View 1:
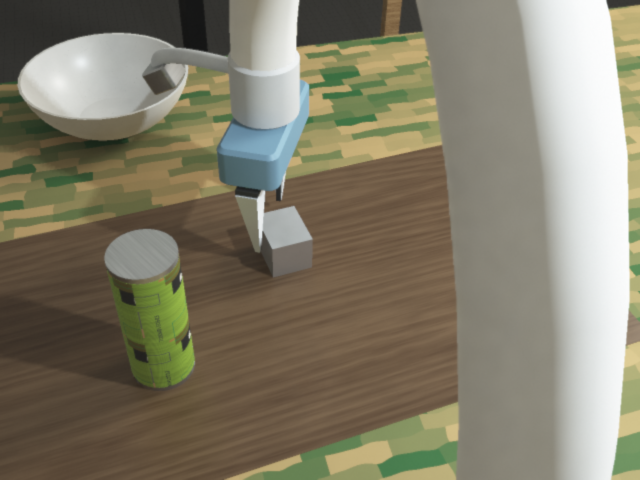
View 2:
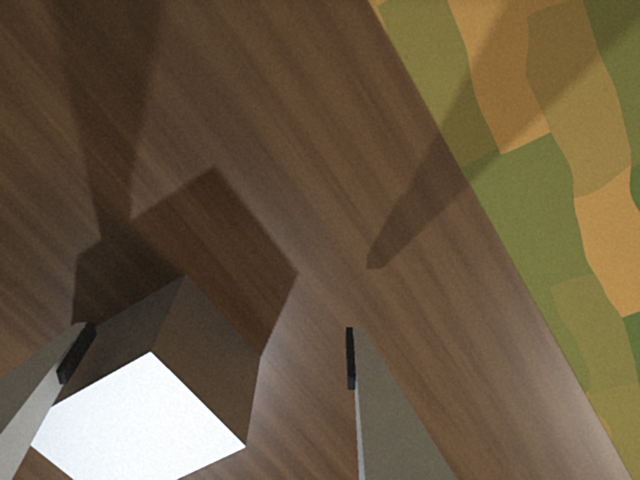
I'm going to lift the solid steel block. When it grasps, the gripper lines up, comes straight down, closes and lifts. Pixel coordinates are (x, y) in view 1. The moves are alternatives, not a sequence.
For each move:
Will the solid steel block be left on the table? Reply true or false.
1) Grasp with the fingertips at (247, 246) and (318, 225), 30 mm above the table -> false
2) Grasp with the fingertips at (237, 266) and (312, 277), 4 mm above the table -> true
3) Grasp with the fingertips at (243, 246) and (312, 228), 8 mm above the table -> false
